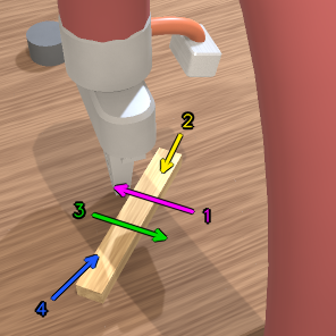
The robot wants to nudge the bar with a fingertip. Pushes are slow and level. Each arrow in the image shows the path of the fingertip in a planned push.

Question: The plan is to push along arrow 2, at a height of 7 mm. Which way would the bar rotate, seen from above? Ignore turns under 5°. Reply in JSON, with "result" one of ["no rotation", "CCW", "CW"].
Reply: {"result": "no rotation"}
